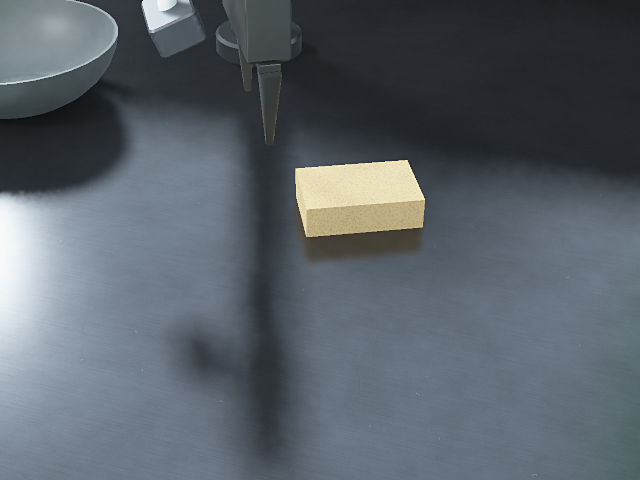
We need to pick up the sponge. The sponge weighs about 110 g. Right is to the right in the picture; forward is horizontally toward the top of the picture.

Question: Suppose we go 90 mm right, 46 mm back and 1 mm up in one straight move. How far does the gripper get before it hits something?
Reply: All the way
